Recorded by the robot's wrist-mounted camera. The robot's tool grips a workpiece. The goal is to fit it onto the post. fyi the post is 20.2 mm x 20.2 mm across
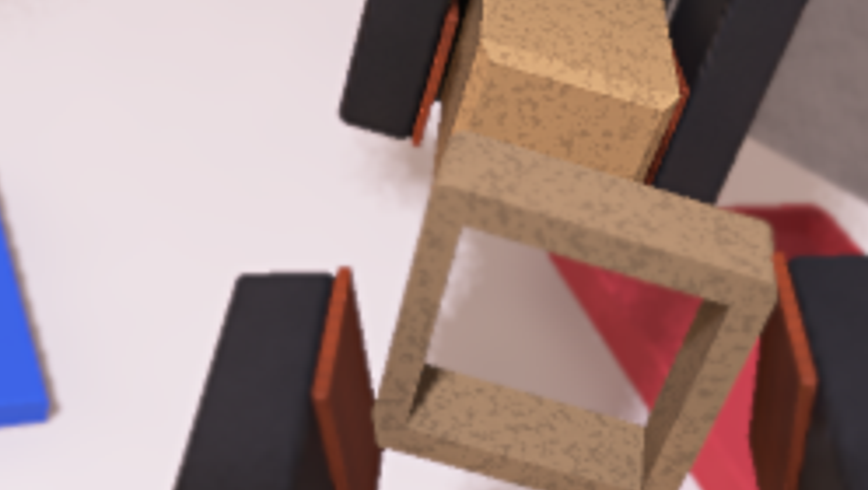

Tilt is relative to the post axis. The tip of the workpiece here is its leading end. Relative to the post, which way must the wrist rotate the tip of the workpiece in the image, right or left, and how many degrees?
Left, 6.0 degrees
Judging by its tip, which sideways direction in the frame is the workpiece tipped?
Right
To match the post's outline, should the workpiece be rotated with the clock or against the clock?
with
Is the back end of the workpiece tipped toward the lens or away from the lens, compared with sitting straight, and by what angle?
Toward the lens, 4.4°
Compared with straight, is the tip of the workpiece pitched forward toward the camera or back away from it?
The tip is pitched back away from the camera.
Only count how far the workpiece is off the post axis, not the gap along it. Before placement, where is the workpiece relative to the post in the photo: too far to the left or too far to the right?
It's too far to the right.
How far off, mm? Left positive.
-1.3 mm
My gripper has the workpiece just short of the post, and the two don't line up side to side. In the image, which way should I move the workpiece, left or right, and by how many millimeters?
Left, 1.3 mm
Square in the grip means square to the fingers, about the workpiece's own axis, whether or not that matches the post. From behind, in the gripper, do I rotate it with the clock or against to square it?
against
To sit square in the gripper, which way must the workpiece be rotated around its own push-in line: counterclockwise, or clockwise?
It must be rotated counterclockwise, by 17.9 degrees.
